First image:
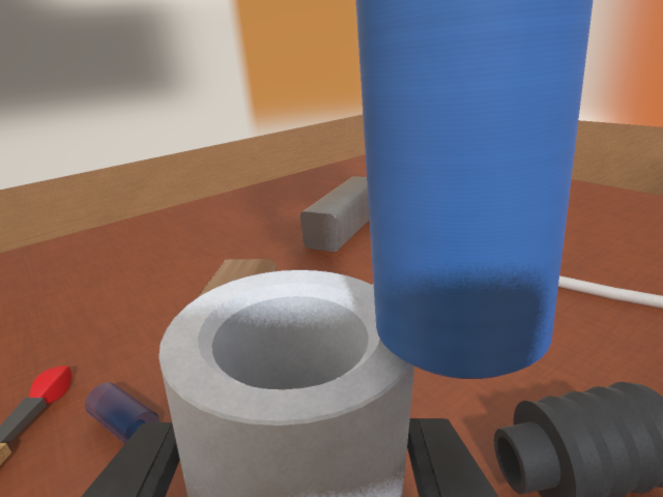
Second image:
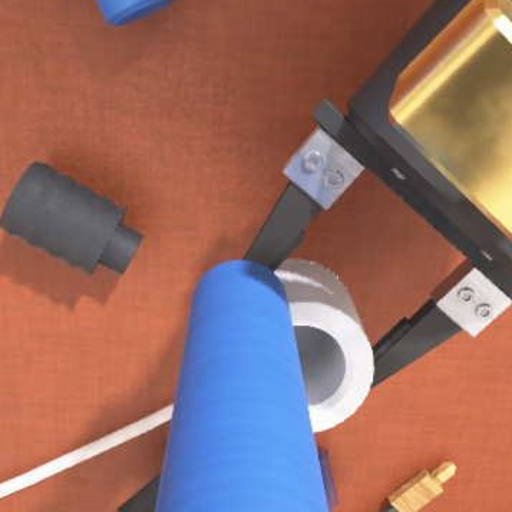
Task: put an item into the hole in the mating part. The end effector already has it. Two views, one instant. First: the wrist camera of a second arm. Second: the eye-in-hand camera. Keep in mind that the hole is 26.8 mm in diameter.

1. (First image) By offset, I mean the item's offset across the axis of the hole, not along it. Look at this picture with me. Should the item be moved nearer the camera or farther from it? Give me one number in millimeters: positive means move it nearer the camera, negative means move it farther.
-2.1 mm
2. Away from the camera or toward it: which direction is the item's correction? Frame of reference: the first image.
Away from the camera.
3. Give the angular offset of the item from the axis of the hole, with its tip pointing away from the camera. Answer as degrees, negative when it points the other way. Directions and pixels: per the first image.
-1
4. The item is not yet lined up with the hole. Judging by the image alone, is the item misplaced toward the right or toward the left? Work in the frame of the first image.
Toward the right
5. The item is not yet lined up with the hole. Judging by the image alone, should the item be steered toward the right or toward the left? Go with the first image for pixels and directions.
Toward the left
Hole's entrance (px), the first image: (290, 326)
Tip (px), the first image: (459, 331)
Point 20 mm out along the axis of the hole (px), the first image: (285, 217)
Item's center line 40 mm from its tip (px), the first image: (465, 59)
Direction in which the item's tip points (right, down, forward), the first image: [0.09, 0.92, 0.39]
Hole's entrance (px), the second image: (301, 370)
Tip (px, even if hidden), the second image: (240, 302)
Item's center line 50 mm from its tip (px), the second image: (241, 401)
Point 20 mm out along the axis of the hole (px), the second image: (305, 403)
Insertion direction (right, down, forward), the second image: [-0.01, -0.33, 0.95]
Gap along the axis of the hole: 2.3 mm
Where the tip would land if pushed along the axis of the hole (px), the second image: (240, 300)
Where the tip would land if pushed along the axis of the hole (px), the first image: (457, 343)
